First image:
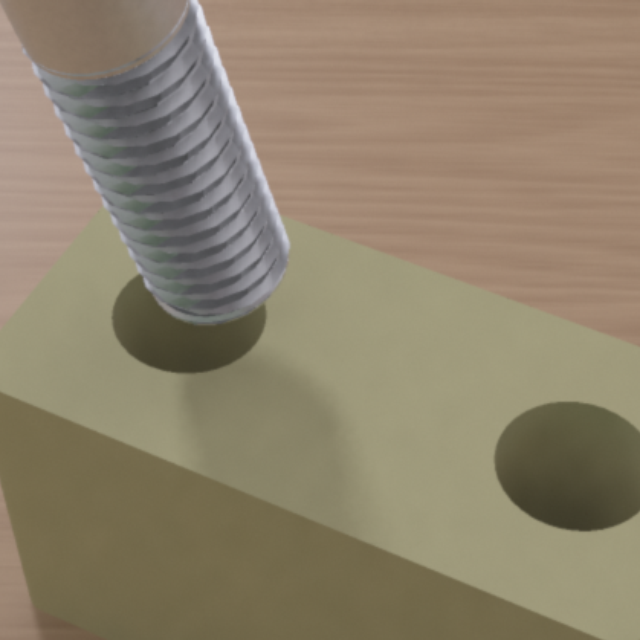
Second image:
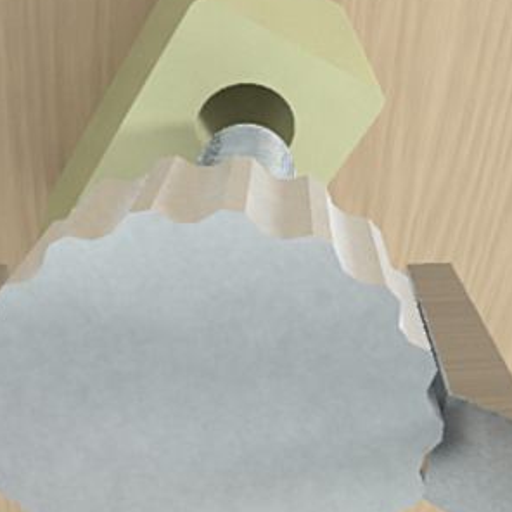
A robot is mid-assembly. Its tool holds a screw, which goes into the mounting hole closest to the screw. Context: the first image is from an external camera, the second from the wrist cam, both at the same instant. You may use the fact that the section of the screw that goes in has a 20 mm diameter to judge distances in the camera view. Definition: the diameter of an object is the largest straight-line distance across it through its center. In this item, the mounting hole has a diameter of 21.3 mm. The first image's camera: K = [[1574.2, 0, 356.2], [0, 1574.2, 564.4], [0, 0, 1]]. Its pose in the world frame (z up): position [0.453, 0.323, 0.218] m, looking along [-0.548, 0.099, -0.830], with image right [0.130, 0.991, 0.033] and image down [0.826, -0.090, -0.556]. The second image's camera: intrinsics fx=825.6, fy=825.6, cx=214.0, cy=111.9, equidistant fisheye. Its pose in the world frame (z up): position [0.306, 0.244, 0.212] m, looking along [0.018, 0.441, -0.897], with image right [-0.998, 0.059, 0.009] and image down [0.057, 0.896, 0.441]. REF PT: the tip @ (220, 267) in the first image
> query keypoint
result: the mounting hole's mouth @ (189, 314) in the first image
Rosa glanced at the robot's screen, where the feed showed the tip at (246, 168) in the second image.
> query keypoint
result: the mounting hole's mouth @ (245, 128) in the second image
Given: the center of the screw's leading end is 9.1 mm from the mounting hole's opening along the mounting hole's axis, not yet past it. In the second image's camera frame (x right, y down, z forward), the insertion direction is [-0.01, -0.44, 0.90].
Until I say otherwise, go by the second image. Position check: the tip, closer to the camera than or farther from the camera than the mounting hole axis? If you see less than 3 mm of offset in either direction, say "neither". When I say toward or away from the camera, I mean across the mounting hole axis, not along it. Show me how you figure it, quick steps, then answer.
The second image: tip at (246, 168), mounting hole at (245, 128)
The first image: tip at (220, 267), mounting hole at (189, 314)
Let g be the gap along the axis, d the offset away from the second image's camera, and s the offset to the right in the second image
s ≈ -0.6 mm
In the second image it looks 8.2 mm out along the axis: 0.46 g + 0.89 d = 8.2
In the first image it looks 5.9 mm out along the axis: 0.68 g + 0.03 d + 0.73 s = 5.9
Solving: g = 9.1 mm, d = 4.5 mm
Answer: Farther
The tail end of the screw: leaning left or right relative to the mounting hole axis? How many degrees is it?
Left, 4°
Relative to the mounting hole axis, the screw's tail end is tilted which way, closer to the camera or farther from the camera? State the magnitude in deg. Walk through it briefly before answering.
Tip at (246, 168)
50 mm back along its center line: (229, 262)
If it were straight, that would be at (259, 330)
The difference has a component of 63.0 px closer to the camera
At about 5.1 px/mm, that's 63.0 / 5.1 = 12.4 mm
Its tail end leans asin(12.4 / 50) = 14° that way, so its tip points farther from the camera
Answer: Closer, 14°
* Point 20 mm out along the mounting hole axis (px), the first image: (180, 206)
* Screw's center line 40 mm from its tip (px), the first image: (121, 46)
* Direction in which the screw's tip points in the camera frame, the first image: [0.20, 0.45, 0.87]
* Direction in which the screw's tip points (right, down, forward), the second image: [0.09, -0.21, 0.97]
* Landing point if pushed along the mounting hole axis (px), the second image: (244, 147)
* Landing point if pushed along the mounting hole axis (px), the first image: (222, 314)
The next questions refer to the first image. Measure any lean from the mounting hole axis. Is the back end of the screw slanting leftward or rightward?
It slants leftward.
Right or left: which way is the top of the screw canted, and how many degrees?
Left, 14 degrees
